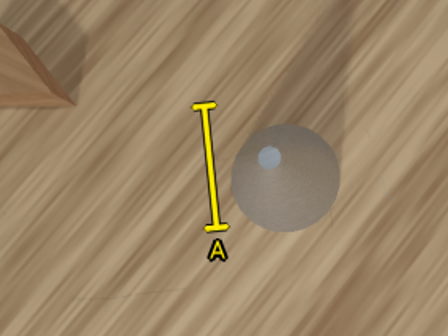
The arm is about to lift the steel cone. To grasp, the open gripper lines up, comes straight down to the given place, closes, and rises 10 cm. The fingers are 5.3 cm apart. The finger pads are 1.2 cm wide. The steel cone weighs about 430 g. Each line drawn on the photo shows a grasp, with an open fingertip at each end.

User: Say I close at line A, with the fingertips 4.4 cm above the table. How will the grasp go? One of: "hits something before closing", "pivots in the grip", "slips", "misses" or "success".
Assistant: misses
